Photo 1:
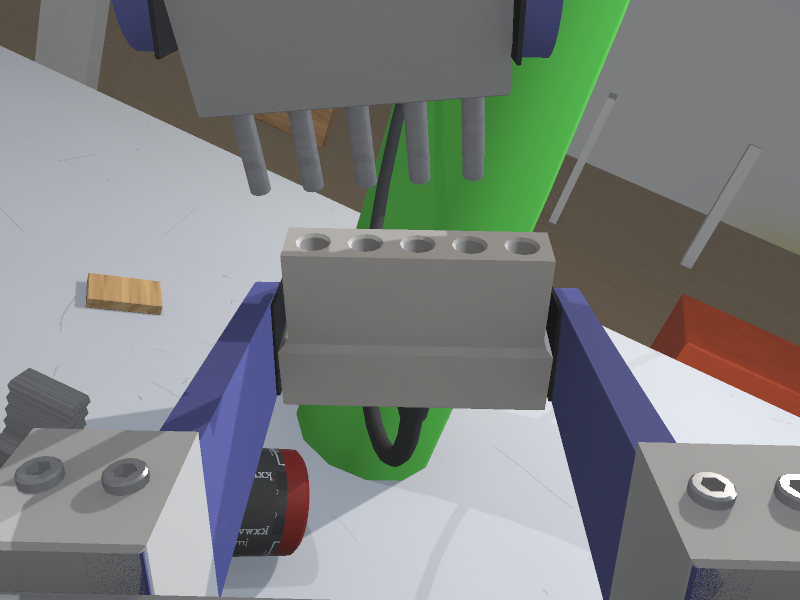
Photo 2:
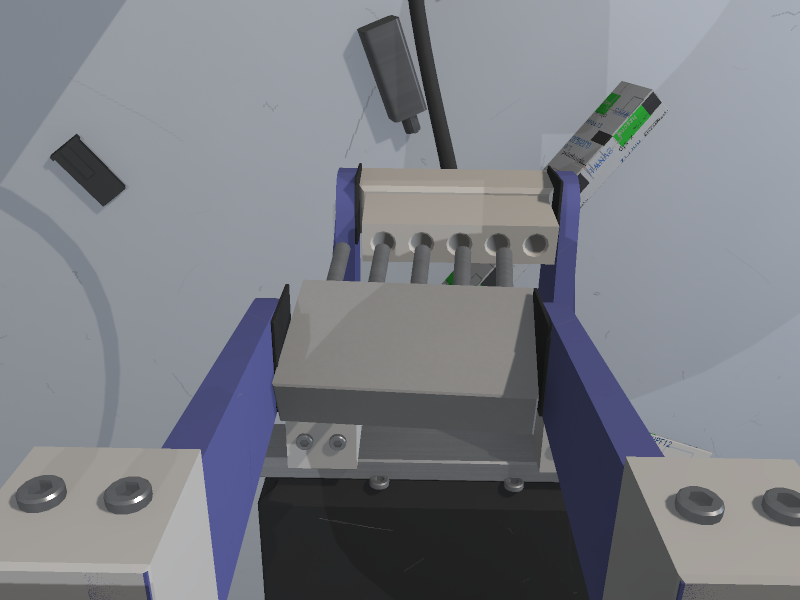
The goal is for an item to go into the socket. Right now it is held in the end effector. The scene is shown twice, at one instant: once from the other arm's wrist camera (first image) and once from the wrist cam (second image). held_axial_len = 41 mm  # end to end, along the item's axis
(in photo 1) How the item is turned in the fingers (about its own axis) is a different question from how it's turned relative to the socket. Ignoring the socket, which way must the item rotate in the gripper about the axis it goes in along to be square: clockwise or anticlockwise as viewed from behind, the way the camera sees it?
clockwise
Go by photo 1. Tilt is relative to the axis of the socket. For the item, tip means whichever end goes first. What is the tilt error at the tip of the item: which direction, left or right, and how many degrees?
Right, 5°
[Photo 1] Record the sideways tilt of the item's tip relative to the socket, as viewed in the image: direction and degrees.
Right, 5°
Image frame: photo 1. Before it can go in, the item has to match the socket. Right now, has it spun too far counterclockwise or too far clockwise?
counterclockwise
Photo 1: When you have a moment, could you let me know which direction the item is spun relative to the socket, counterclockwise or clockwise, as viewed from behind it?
Counterclockwise
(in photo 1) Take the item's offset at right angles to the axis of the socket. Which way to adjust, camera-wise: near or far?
Near.
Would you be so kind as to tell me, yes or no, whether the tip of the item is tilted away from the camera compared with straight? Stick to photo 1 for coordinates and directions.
Yes
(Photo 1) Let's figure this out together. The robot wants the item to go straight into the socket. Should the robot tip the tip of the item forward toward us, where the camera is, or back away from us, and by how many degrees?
Forward toward us, 11 degrees.
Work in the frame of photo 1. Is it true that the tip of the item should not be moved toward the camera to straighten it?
No
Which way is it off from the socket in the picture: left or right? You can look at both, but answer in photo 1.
Left
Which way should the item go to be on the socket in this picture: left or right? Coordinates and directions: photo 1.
right
